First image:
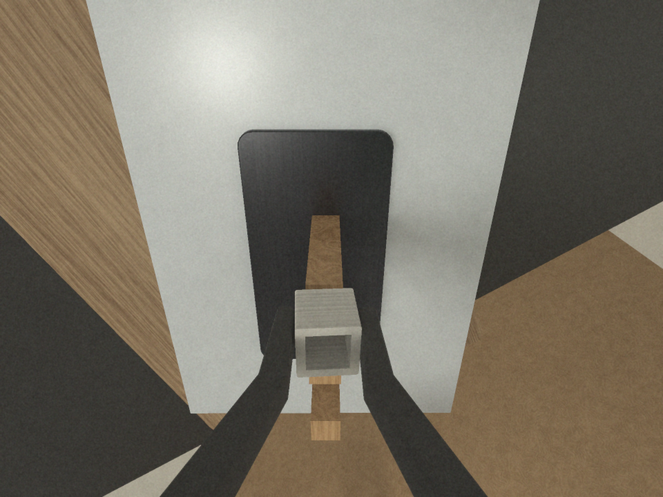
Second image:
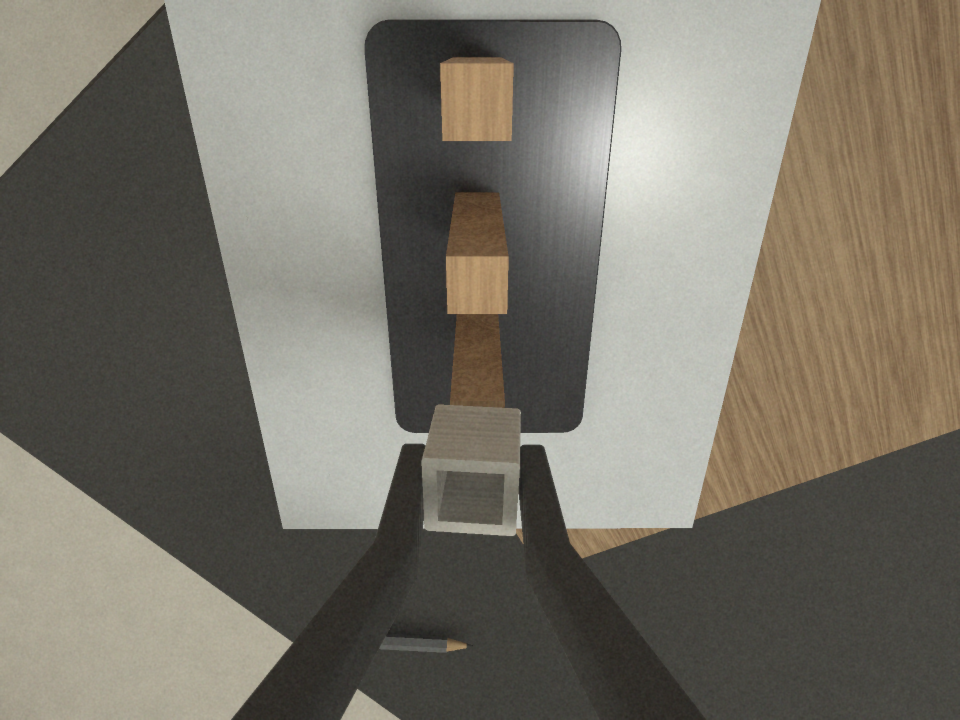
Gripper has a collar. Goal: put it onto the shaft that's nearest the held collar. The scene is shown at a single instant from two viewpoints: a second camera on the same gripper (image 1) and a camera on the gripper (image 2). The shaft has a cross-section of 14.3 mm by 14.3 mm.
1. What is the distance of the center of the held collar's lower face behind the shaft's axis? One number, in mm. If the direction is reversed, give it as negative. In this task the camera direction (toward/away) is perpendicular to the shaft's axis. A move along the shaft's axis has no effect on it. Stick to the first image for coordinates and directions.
0.0
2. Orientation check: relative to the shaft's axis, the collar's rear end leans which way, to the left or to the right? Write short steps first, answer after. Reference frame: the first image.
Leading end at (324, 311)
20 mm back along its center line: (327, 349)
If it were straight, that would be at (323, 349)
The difference has a component of 4.6 px to the right
At about 3.03 px/mm, that's 4.6 / 3.03 = 1.5 mm
Its rear end leans asin(1.5 / 20) = 4° that way, so its leading end points to the left
Answer: Right
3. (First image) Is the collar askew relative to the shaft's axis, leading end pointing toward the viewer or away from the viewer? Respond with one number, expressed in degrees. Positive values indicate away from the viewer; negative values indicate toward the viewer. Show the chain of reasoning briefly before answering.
If it were straight, the collar would be seen about 38° from end-on
It's seen about 38° from end-on
Its rear end leans 38 - 38 = 0°
Answer: 0
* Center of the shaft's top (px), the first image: (324, 299)
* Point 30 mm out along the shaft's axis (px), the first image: (323, 355)
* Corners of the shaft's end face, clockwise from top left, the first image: (305, 284), (342, 284), (342, 314), (306, 314)
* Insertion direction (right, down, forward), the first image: [0.00, -0.48, 0.88]
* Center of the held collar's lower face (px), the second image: (477, 440)
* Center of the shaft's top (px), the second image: (477, 423)
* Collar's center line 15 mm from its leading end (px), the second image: (472, 479)
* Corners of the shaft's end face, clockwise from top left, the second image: (450, 401), (504, 401), (503, 445), (451, 445)
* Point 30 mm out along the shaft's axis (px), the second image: (477, 502)
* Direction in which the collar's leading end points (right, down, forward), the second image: [0.07, -0.47, 0.88]
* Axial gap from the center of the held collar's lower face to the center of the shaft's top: 7.5 mm
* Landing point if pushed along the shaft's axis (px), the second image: (477, 423)
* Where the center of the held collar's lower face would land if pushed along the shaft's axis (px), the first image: (324, 299)
